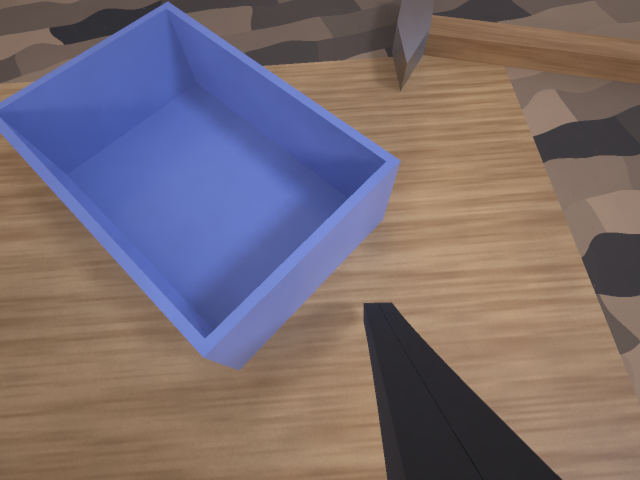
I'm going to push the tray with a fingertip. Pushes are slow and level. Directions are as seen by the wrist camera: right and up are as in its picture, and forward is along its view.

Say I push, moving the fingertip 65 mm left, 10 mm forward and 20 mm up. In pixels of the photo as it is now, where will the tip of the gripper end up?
(228, 262)

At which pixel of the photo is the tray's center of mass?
(205, 179)

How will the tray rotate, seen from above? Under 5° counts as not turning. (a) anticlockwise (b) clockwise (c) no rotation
b

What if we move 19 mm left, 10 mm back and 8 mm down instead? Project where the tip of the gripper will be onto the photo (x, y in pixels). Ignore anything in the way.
(331, 336)
